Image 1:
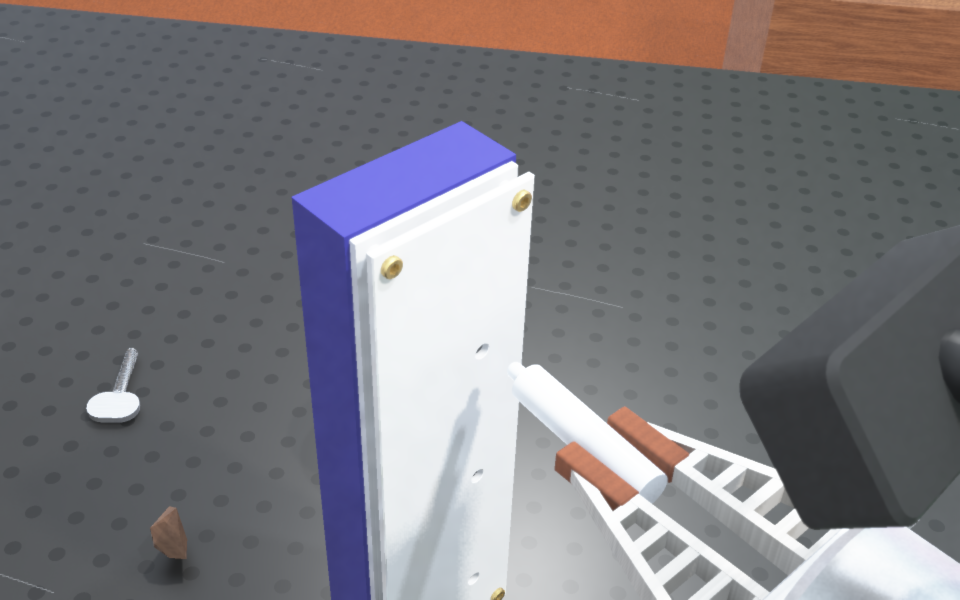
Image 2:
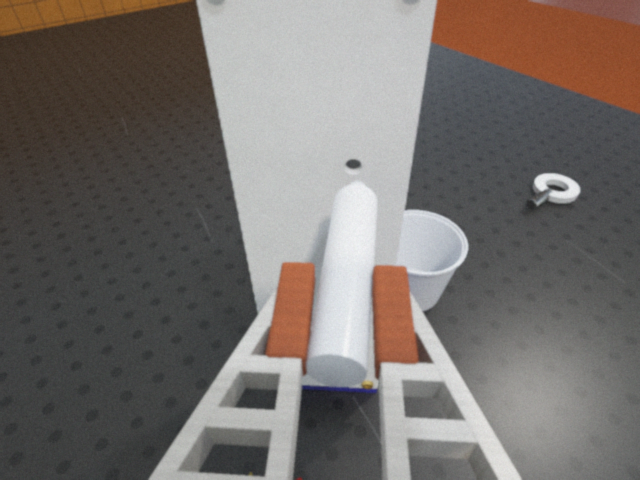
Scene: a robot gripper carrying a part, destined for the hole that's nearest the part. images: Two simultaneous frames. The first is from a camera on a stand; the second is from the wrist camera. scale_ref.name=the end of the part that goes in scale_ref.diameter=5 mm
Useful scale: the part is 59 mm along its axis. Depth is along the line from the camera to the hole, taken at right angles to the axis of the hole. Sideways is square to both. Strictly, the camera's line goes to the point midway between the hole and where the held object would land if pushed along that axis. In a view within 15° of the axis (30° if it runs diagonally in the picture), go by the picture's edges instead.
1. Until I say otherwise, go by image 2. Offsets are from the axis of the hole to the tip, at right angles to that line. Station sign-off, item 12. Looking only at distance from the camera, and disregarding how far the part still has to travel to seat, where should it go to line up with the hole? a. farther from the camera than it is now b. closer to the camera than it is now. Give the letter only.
a

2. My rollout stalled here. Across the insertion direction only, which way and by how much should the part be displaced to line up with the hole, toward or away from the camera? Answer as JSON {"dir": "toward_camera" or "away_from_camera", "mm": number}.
{"dir": "away_from_camera", "mm": 0.7}

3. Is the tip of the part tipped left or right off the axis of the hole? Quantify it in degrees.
4° right

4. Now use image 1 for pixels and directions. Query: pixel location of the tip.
[512, 368]

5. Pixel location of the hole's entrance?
[482, 351]

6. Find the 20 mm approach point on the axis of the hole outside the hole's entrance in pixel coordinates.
[528, 386]

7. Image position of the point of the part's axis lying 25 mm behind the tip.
[567, 417]

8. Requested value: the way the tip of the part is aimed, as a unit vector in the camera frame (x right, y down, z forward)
[-0.61, -0.52, 0.60]

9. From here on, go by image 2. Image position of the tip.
[357, 187]

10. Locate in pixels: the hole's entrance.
[353, 166]

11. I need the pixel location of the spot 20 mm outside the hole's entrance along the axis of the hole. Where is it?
[352, 206]

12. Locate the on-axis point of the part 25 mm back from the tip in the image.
[350, 246]

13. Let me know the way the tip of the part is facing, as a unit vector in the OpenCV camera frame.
[0.14, -0.68, 0.72]

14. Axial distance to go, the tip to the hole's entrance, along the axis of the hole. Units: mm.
11.8 mm

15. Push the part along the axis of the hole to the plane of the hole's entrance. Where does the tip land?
[357, 164]

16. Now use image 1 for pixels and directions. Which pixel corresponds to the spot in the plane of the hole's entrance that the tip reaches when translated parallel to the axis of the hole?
[485, 347]

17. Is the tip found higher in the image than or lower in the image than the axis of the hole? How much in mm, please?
1.5 mm higher

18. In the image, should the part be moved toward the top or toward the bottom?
Bottom

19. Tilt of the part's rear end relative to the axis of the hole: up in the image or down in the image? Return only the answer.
down

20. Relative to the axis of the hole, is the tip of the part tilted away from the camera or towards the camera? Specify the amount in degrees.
2° away

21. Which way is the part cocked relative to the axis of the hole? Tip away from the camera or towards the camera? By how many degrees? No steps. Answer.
2° away
